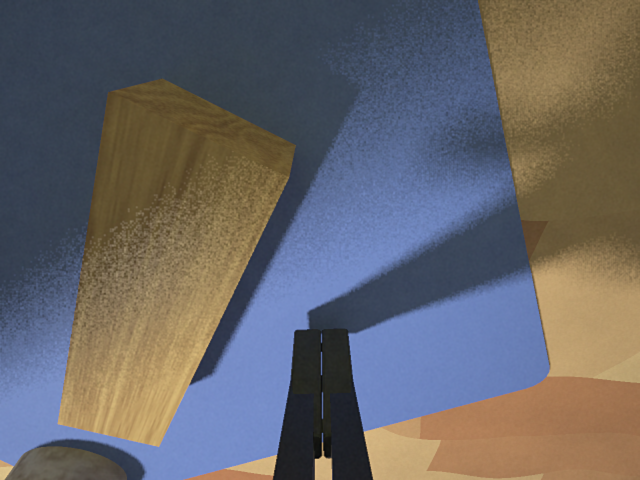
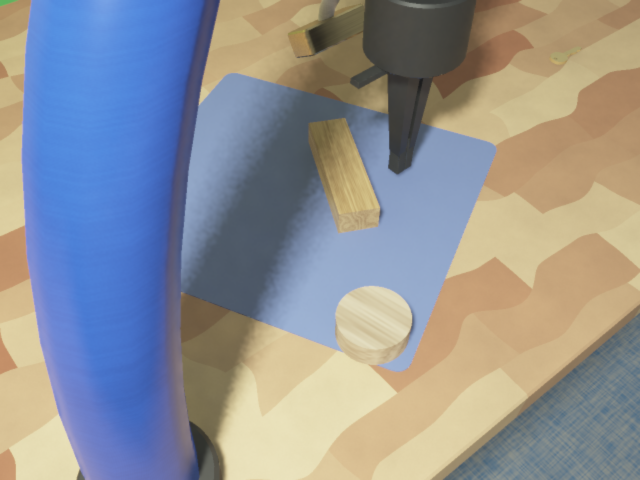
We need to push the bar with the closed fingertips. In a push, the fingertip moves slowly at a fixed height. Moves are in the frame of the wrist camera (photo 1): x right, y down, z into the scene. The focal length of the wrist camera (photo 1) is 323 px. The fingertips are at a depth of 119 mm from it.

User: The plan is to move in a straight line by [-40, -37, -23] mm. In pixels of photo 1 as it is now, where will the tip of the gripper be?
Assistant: [186, 240]

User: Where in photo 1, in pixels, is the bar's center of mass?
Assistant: [160, 303]

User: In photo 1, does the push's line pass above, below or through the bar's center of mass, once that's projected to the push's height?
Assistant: Above it

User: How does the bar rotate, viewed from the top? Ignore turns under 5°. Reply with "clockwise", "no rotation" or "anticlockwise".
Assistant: anticlockwise
